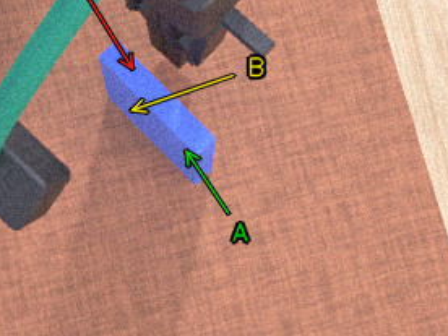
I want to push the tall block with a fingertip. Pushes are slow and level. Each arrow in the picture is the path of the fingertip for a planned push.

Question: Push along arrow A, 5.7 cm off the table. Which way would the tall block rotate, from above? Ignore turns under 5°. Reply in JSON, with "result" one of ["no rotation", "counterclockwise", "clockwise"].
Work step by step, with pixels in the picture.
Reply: The push goes from [228, 213] to [186, 151].
In the picture, it goes mostly up.
The center of mass is at [158, 116]. Projected to the push's height, it's at [157, 108].
The push's line passes through the center of mass.
Pushing up, through the center of mass, slides it with almost no turn.
Answer: {"result": "no rotation"}
